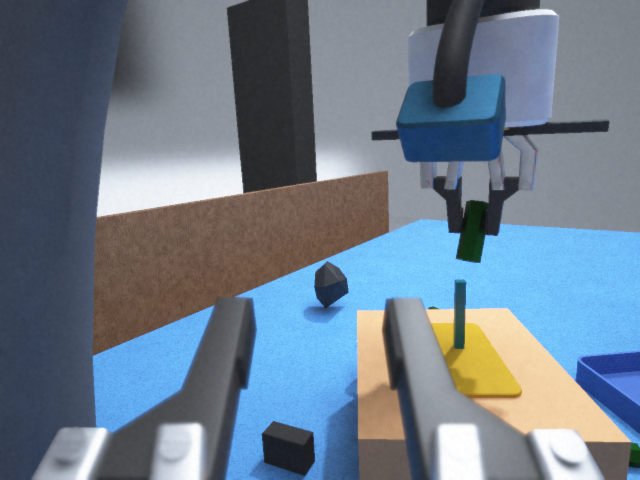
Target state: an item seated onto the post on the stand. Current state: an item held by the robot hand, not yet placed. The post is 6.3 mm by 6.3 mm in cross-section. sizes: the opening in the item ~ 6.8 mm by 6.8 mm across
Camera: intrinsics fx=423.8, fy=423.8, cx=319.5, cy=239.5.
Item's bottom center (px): (467, 261)
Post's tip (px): (460, 280)
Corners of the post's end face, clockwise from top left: (454, 279), (464, 279), (466, 282), (456, 282)
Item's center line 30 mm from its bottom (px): (476, 215)
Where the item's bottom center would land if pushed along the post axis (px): (467, 282)

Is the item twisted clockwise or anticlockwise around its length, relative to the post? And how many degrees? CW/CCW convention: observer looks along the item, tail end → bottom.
Clockwise, 23°

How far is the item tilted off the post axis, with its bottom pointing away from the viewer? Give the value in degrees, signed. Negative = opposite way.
-19

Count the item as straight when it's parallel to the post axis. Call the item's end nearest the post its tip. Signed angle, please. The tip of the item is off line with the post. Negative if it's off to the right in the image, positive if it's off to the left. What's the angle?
9°

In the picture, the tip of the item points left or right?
left
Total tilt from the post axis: 21°
